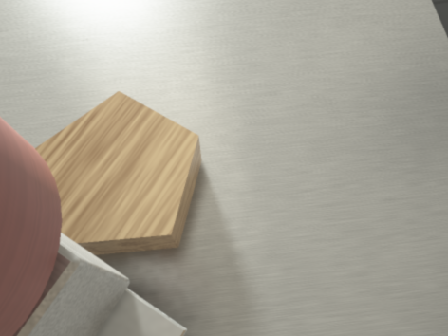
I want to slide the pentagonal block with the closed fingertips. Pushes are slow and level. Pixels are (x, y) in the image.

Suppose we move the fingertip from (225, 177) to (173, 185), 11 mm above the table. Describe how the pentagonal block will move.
It slides along with almost no turn.
